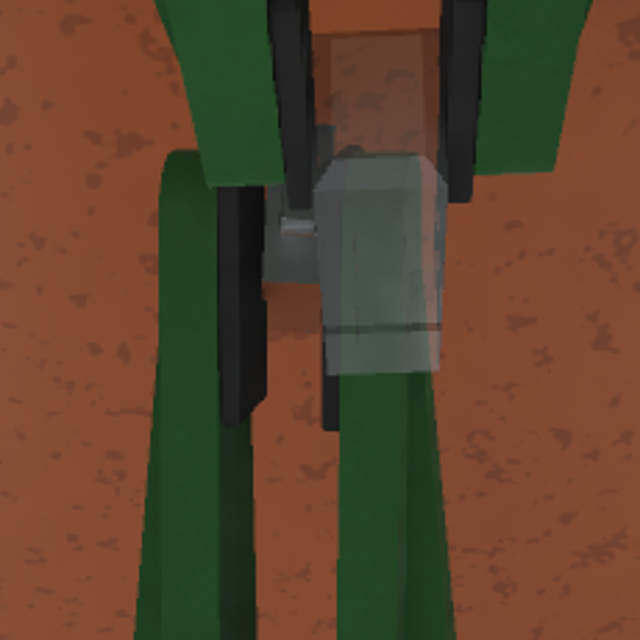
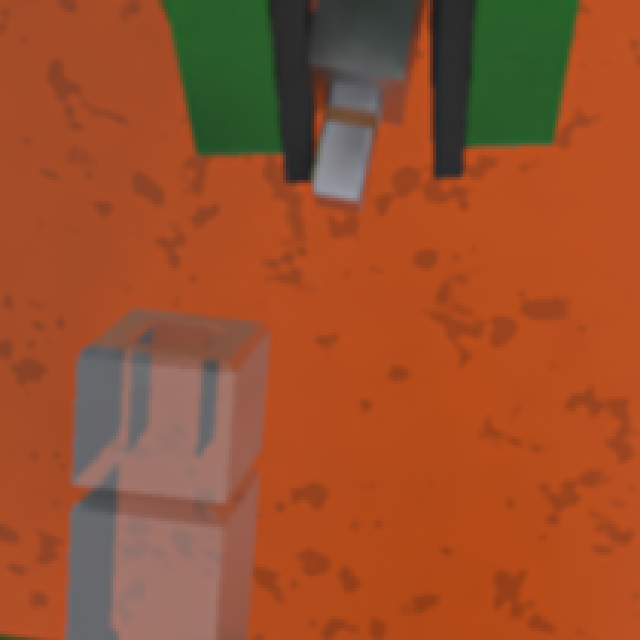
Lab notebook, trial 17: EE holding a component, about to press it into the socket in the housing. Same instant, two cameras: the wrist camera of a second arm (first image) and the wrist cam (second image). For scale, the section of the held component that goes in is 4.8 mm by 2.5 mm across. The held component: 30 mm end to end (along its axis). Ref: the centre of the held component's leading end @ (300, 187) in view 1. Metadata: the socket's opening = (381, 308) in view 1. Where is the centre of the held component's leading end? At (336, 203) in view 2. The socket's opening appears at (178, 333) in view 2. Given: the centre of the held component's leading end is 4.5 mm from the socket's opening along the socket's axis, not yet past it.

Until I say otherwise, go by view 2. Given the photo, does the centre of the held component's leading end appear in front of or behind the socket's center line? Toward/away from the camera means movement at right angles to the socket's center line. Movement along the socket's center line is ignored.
behind

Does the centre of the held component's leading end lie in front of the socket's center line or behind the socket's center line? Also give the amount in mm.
10.3 mm behind

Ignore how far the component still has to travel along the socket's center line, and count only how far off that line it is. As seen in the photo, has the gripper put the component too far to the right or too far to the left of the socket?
It has put it too far to the right.

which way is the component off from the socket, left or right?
right

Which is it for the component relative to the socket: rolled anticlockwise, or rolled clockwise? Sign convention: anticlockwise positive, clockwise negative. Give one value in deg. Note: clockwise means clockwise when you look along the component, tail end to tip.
+4

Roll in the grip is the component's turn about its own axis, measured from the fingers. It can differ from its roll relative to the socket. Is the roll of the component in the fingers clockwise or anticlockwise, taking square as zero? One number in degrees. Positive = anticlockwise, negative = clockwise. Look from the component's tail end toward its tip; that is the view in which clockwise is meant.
-1

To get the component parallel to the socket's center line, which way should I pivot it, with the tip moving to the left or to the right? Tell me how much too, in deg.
6° right

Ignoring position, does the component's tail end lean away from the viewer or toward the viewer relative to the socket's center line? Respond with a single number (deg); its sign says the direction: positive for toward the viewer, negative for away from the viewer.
-17

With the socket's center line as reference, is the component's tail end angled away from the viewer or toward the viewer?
away
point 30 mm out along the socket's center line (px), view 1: (384, 481)
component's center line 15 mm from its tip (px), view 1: (297, 230)
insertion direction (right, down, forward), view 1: [-0.07, -0.27, -0.96]
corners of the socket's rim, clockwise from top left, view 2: (129, 342), (157, 317), (224, 324), (200, 350)
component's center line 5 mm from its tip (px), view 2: (355, 99)
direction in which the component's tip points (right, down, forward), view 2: [-0.18, 0.98, 0.11]
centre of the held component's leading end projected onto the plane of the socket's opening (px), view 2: (328, 297)
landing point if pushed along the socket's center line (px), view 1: (296, 151)

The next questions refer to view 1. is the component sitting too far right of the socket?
no

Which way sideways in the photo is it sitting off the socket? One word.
left
